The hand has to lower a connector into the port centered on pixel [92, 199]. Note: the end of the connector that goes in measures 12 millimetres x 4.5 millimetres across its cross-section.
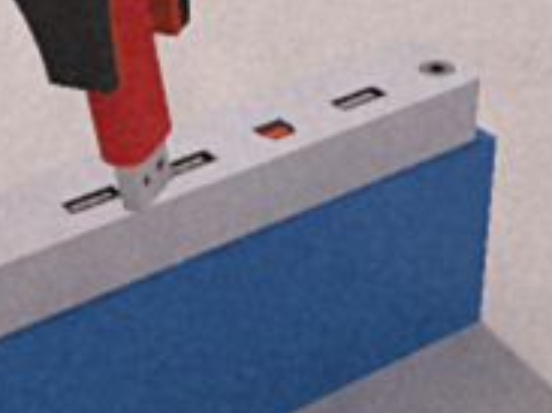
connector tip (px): (148,194)
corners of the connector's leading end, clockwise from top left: (154,175), (173,179), (142,215), (123,210)
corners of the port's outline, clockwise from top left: (60,204), (111,185), (124,194), (72,214)
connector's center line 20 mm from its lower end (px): (129,108)
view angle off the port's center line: 59 degrees
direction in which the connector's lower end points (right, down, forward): [0.16, 0.76, 0.63]
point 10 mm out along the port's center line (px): (88,157)
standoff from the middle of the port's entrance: 11 mm
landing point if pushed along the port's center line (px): (151,240)
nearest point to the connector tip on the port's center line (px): (88,154)
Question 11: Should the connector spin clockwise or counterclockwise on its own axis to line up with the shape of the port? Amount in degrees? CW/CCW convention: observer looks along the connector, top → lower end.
clockwise, 26 degrees
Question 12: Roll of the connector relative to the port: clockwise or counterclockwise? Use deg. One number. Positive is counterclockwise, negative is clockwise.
26
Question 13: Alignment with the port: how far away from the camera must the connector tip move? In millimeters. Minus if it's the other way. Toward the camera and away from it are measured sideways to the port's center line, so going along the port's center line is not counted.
17
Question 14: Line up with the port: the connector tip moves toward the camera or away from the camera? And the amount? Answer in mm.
away, 17 mm
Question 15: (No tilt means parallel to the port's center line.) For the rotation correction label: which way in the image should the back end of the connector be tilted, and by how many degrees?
Right, 7°
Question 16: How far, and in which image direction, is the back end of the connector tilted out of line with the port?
7° to the left
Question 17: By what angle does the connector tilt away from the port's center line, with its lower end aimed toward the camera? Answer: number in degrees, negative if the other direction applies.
-4
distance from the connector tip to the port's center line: 21 mm
